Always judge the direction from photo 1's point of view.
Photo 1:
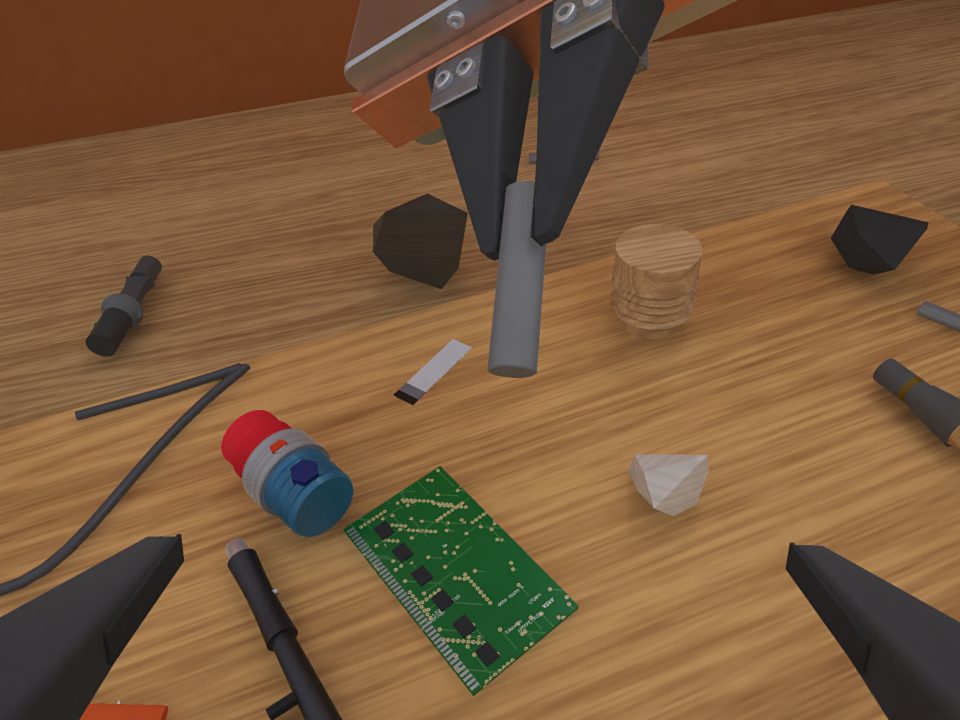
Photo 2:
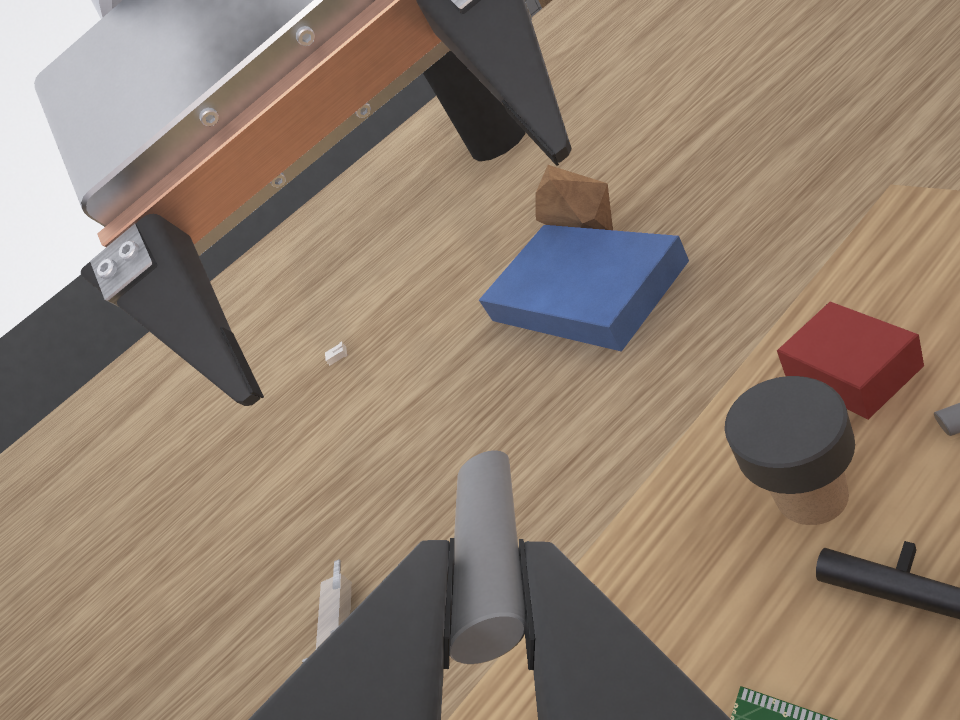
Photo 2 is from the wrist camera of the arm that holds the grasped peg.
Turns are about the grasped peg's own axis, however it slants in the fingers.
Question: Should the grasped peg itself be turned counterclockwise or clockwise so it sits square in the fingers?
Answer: counterclockwise
